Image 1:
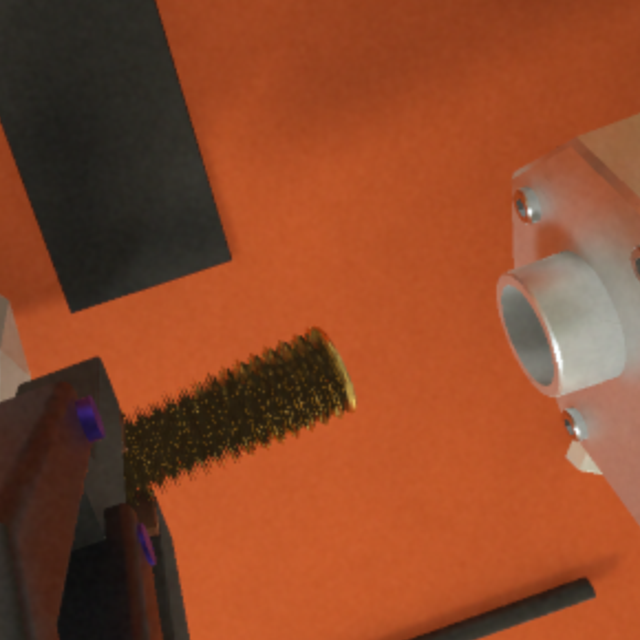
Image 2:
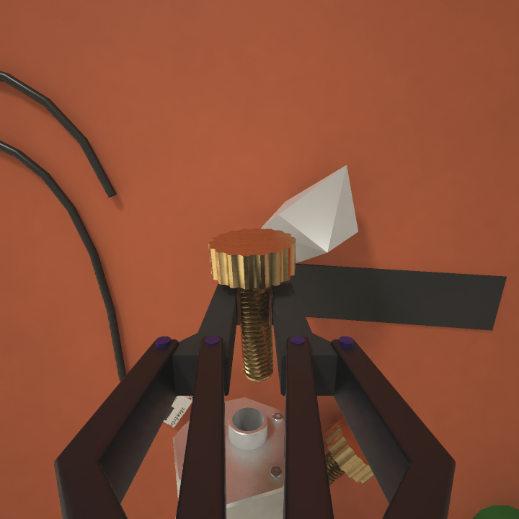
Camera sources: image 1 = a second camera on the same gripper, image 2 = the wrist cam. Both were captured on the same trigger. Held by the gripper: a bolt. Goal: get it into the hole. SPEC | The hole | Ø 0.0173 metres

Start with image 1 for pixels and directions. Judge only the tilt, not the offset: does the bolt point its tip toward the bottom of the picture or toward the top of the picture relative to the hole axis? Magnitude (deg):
4° up
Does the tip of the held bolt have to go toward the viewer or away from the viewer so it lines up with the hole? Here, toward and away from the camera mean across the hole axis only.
away
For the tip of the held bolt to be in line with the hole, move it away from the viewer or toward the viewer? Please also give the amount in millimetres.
2.3 mm away
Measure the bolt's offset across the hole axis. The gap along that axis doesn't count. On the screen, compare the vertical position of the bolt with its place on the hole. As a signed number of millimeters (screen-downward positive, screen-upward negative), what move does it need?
+5.2 mm
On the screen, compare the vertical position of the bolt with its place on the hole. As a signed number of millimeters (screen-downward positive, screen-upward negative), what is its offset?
-5.2 mm
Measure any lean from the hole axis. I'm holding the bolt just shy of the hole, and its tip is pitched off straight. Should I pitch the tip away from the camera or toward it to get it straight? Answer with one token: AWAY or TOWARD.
TOWARD
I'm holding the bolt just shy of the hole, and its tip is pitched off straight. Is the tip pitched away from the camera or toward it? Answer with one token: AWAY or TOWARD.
AWAY
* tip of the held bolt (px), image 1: (336, 368)
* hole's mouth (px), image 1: (526, 335)
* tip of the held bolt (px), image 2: (258, 371)
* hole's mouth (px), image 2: (247, 418)
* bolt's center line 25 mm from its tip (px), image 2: (256, 330)
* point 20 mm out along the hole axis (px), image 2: (247, 387)
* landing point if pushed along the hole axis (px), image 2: (258, 419)
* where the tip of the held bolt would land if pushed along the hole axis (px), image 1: (518, 303)
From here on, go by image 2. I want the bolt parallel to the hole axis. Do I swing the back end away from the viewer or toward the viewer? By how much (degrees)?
5° away
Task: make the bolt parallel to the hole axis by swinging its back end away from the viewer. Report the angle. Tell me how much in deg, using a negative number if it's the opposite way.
+5
